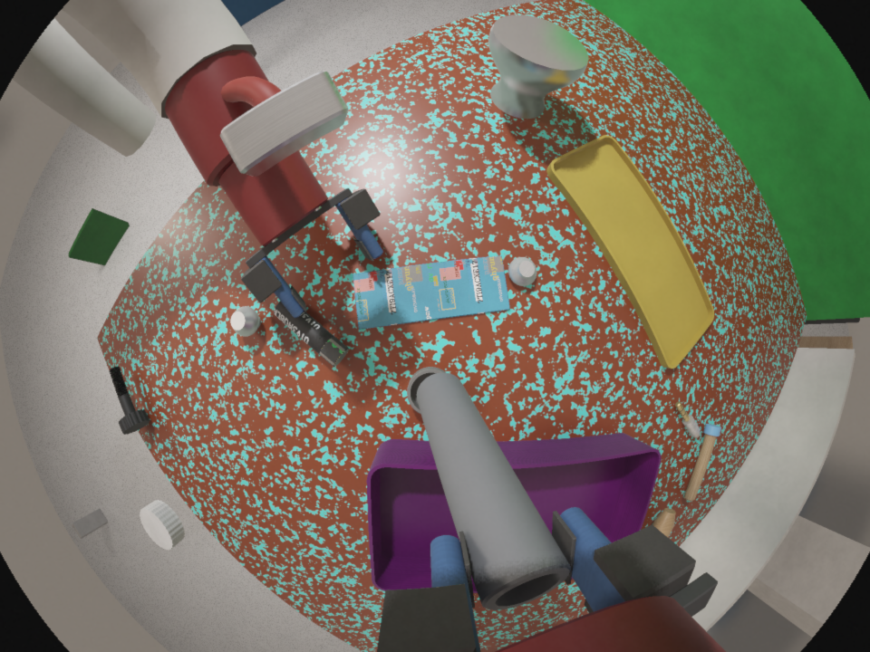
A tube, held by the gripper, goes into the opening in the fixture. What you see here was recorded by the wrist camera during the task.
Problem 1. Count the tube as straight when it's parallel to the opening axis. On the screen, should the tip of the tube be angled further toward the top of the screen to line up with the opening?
No
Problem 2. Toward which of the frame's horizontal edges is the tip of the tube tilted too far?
Toward the top edge
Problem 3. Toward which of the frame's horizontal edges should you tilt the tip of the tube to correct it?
Toward the bottom edge
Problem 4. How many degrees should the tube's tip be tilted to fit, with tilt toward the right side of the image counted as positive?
9.4°
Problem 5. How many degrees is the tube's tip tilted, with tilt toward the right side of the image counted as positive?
-9.4°
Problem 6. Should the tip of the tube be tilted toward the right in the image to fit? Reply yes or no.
yes
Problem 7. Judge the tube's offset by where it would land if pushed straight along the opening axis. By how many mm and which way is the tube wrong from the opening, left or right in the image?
4.9 mm right
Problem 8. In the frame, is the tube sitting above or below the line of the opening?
Above
